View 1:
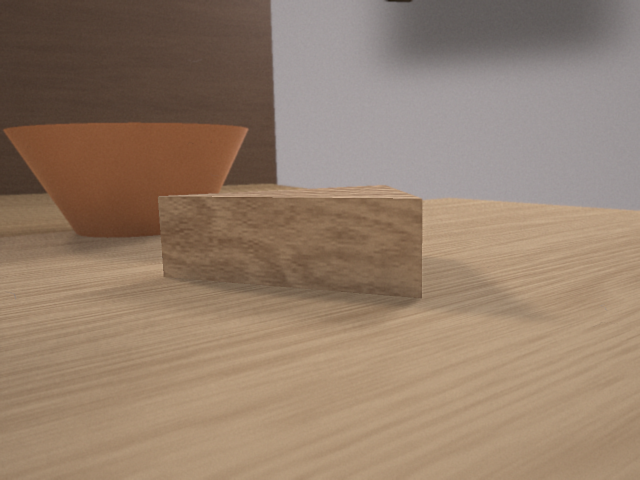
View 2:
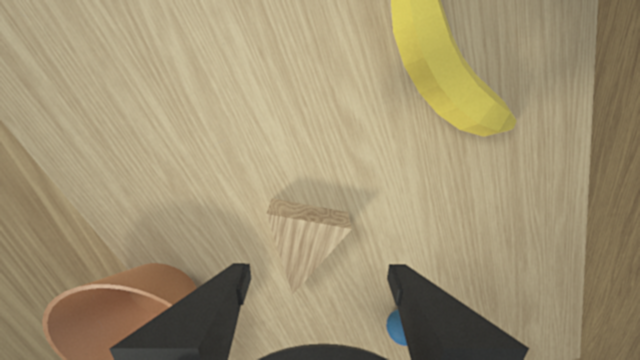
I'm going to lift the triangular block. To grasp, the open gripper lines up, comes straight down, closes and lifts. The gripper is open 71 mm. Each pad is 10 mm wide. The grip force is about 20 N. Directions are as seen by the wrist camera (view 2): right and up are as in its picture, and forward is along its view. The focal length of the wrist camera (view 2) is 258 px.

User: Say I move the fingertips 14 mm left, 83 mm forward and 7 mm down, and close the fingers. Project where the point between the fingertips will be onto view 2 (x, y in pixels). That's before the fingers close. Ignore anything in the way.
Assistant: [302, 244]

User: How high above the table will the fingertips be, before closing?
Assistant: 21 mm

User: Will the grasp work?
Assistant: Yes.
